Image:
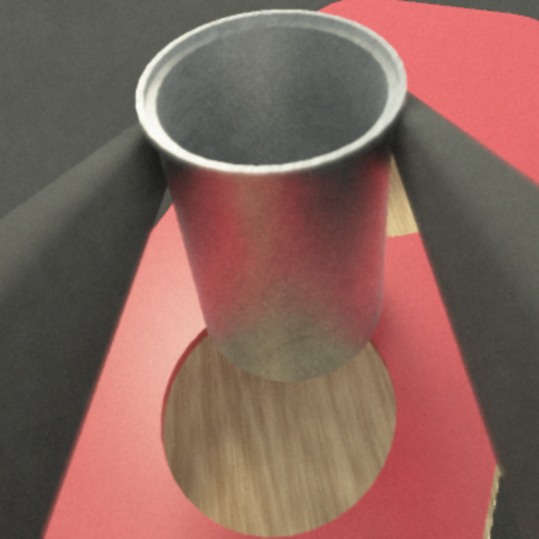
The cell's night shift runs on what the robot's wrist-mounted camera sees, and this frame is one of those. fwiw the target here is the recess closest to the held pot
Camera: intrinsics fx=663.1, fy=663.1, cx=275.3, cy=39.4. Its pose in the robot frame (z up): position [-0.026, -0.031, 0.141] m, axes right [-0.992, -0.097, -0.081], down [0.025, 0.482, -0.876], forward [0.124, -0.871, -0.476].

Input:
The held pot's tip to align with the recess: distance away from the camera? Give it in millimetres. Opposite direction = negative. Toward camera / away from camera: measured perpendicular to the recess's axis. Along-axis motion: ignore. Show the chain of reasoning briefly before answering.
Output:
Tip at (291, 294), recess at (277, 399)
Gap along the axis ≈ 3.9 mm
Pushed straight in, it lands at (293, 307)
Its miss has a component of 86.5 px away from the camera
Scale that way ≈ 4.95 px/mm
Offset = 86.5 / 4.95 = 17.5 mm
Answer: -17.5
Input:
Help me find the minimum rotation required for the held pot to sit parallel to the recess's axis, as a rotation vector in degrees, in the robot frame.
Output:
[0, 2, 0]
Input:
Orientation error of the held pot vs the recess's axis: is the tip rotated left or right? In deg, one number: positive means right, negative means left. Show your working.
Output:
Tip at (291, 294)
50 mm back along its center line: (271, 90)
If it were straight, that would be at (258, 92)
The difference has a component of 12.9 px right
At about 6.44 px/mm, that's 12.9 / 6.44 = 2.0 mm
Its back end leans asin(2.0 / 50) = 2° that way, so its tip points left
Answer: -2
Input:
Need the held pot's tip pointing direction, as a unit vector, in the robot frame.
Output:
[0.01, -0.07, -1.00]
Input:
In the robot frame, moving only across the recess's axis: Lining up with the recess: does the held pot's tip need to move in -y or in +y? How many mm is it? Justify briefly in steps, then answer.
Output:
Move right ≈ -6.2 mm, along [-0.97, -0.24, 0.05]
Move away from the camera ≈ -17.5 mm, along [0.25, -0.97, 0.07]
y: -6.2 × -0.24 + -17.5 × -0.97 = 18.5 mm
Answer: +y, 18.5 mm
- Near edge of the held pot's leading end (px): (309, 379)
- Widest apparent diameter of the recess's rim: 245 px
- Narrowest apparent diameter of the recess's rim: 229 px
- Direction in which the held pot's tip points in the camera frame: [0.08, 0.84, 0.54]
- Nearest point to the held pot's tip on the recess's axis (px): (274, 387)
